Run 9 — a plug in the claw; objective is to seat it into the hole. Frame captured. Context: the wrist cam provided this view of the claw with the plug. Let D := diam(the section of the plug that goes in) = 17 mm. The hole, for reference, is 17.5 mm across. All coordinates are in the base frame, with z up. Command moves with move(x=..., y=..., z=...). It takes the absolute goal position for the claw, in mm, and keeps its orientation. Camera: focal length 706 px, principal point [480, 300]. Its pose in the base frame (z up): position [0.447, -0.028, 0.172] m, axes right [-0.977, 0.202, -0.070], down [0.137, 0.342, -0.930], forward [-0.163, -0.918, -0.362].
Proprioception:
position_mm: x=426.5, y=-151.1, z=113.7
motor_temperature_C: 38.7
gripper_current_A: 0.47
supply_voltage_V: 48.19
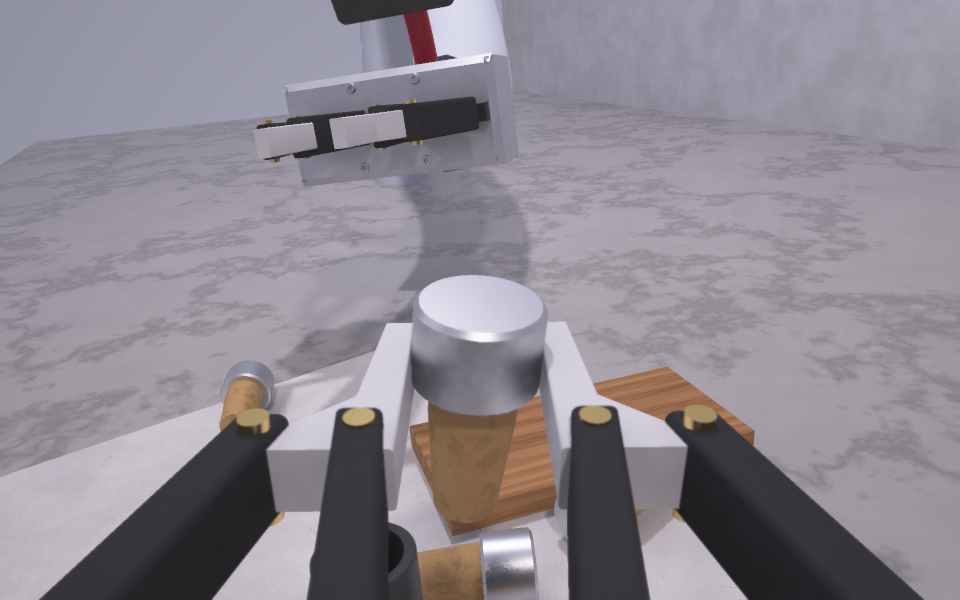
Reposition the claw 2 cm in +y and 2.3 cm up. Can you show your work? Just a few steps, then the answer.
Now at x=426.5, y=-151.1, z=113.7
Move by x=0.0, y=20.0, z=23.0
x: 426.5 + 0.0 = 426.5
y: -151.1 + 20.0 = -131.1
z: 113.7 + 23.0 = 136.7
=> move(x=426.5, y=-131.1, z=136.7)
